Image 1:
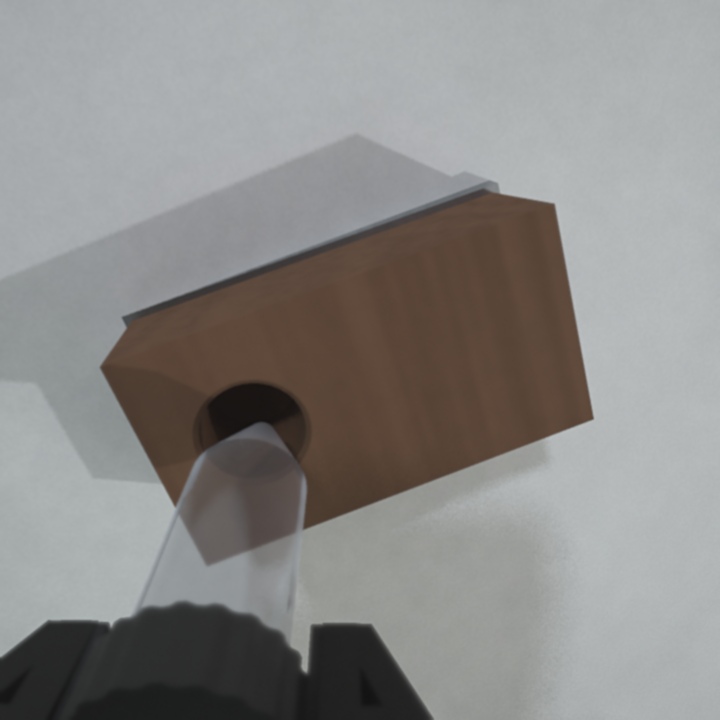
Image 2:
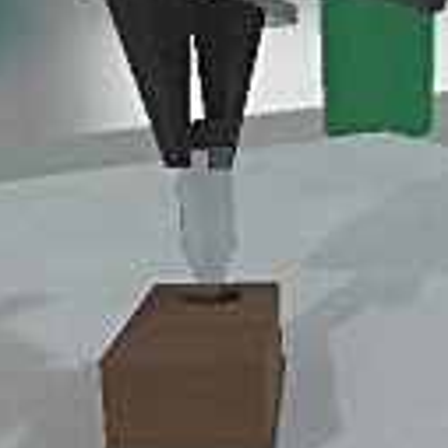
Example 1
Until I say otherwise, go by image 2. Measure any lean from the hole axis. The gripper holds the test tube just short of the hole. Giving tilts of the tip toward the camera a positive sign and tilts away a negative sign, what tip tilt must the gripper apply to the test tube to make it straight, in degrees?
-10°
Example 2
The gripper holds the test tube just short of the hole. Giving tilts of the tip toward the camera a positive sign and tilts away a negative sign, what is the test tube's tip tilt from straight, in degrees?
+10°
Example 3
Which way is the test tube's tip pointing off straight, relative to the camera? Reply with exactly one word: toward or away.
toward
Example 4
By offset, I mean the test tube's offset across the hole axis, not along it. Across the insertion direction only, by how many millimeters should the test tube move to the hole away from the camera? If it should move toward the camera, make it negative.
+1.2 mm
